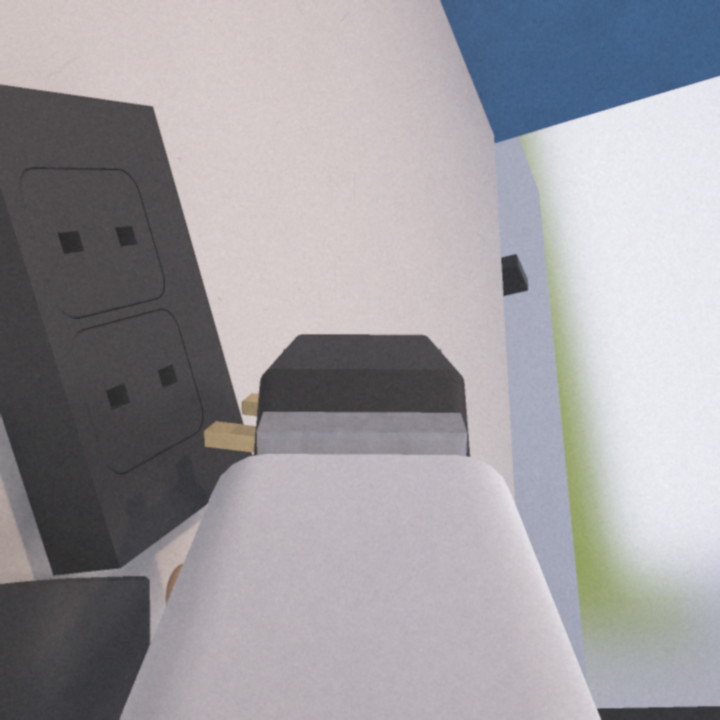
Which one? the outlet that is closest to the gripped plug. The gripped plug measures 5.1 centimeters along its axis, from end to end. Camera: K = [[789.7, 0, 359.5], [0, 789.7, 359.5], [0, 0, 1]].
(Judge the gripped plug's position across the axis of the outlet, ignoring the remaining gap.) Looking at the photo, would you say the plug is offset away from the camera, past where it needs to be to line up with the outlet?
Yes
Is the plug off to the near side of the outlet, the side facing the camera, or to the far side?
far
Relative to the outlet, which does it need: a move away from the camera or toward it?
toward
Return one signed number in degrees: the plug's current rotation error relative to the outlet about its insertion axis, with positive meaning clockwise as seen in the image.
-4
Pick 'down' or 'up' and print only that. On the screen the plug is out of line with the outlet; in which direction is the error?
down
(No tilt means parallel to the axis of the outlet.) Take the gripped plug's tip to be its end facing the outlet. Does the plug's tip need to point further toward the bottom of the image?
Yes
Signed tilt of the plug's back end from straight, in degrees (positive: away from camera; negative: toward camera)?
+7°
